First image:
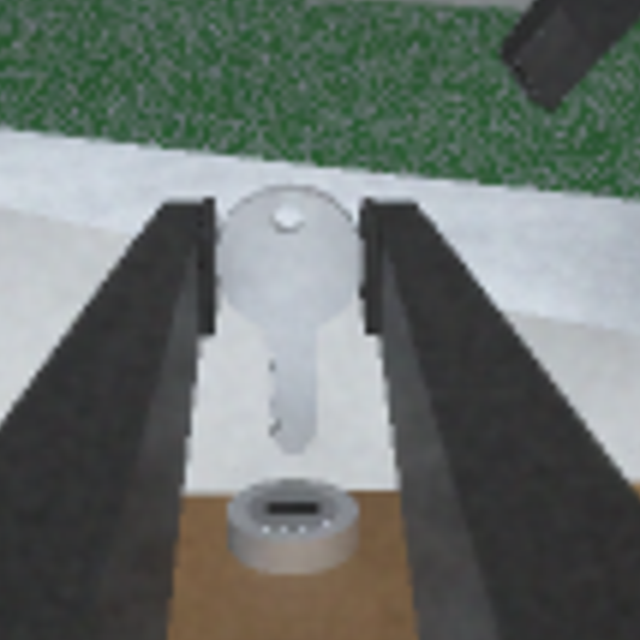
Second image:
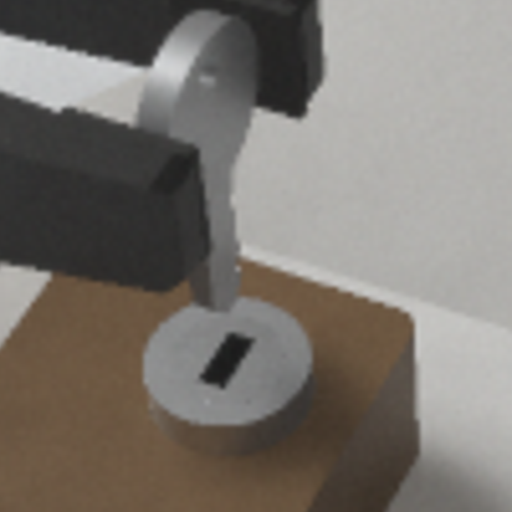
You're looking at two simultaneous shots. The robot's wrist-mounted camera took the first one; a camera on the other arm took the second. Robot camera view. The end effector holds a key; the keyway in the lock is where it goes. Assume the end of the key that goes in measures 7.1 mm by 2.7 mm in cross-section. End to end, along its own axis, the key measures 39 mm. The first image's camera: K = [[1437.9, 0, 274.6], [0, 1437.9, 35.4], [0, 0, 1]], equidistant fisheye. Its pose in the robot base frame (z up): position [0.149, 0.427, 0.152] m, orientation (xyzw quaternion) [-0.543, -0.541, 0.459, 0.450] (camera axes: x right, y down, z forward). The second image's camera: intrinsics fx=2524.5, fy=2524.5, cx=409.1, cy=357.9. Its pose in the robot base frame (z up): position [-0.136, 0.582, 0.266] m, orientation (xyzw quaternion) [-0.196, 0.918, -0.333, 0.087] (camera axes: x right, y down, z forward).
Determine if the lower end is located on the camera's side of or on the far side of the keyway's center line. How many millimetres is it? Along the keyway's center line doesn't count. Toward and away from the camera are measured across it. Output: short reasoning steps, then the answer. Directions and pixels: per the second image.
The second image: lower end at (221, 304), keyway at (227, 360)
The first image: lower end at (292, 450), keyway at (292, 509)
Let g be the gap along the axis, d the offset away from the second image's camera, and s the offset to the right in the second image
s ≈ 0.2 mm
In the second image it looks 6.1 mm out along the axis: 0.65 g + 0.76 d = 6.1
In the first image it looks 8.4 mm out along the axis: 0.88 g - 0.26 d + 0.4 s = 8.4
Solving: g = 9.4 mm, d = 0.0 mm
=> 0.0 mm
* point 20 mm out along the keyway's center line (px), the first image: (291, 383)
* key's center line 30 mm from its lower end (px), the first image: (288, 251)
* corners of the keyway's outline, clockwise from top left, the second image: (229, 331), (256, 340), (224, 389), (197, 380)
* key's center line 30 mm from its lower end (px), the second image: (196, 104)
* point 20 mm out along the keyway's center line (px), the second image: (211, 238)
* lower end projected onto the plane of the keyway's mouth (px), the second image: (228, 360)
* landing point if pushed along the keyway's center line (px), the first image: (292, 508)
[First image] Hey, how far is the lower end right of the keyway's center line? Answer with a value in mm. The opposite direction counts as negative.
0.0
